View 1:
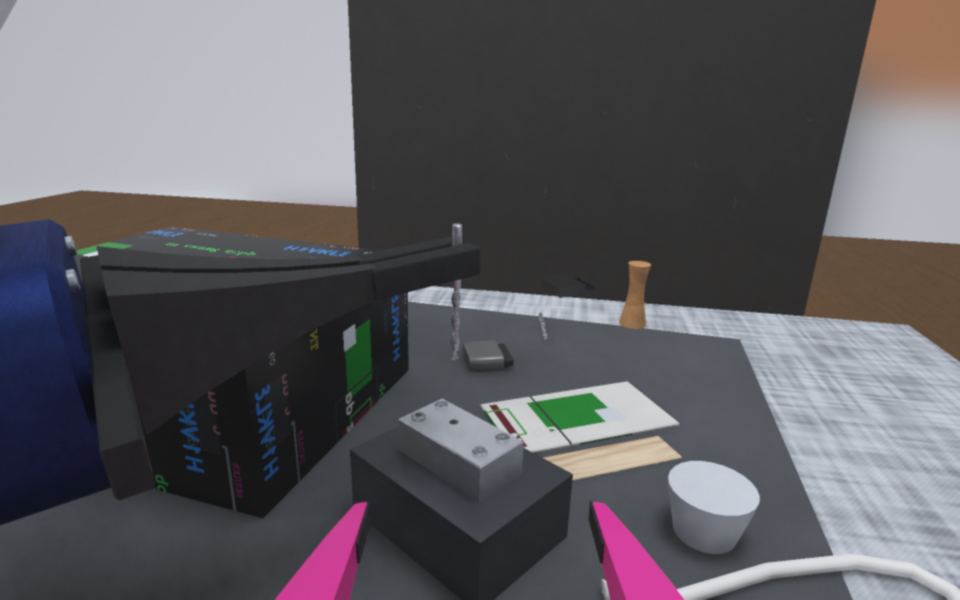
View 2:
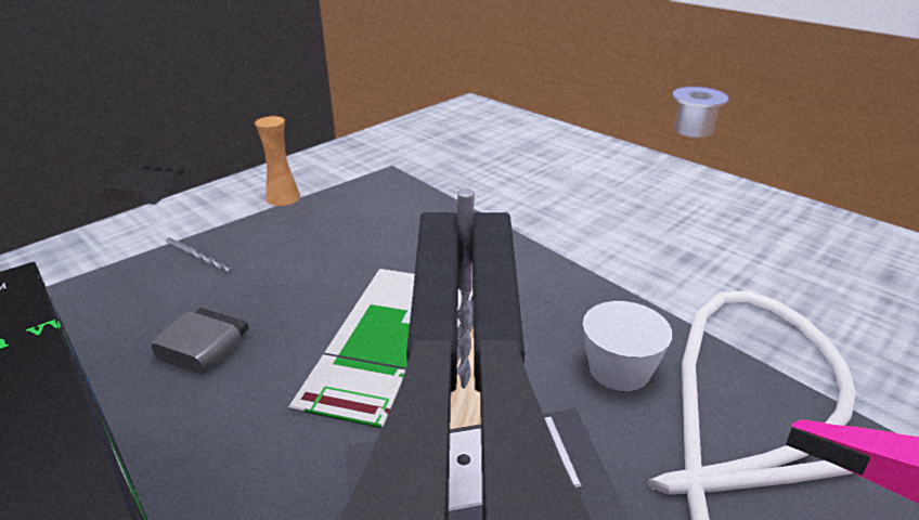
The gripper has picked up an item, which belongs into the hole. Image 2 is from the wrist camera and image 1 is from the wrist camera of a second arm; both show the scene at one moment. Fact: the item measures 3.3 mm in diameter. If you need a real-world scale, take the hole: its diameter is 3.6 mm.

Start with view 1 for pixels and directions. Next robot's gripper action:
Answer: It's lined up and straight, so push it straight in.
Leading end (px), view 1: (454, 358)
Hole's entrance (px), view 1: (453, 422)
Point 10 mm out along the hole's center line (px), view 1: (454, 398)
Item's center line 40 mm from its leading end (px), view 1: (456, 252)
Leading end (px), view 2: (463, 383)
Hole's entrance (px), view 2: (463, 459)
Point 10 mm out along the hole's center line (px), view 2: (463, 432)
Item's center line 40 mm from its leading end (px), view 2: (465, 235)
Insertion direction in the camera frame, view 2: [0.01, 0.84, 0.55]
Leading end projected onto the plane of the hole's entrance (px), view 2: (463, 459)
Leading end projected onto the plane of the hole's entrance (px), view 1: (453, 422)
